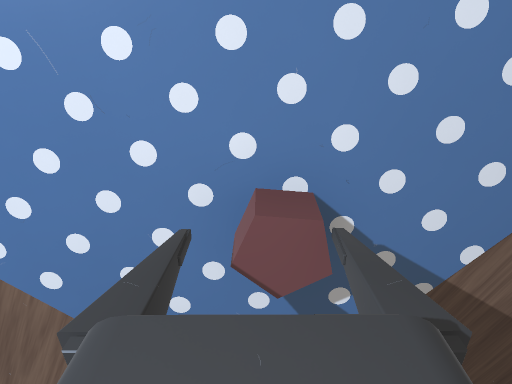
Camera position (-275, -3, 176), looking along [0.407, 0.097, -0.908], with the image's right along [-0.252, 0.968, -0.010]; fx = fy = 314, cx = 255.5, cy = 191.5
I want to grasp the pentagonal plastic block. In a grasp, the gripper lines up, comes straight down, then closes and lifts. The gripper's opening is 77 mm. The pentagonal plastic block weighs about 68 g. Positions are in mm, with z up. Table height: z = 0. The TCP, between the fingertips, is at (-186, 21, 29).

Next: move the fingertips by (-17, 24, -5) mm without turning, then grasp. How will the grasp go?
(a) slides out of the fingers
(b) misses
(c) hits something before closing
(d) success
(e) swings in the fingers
a

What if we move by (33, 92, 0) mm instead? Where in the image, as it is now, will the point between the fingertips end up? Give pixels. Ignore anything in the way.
(390, 309)

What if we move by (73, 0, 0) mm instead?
(231, 326)

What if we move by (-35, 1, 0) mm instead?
(280, 176)
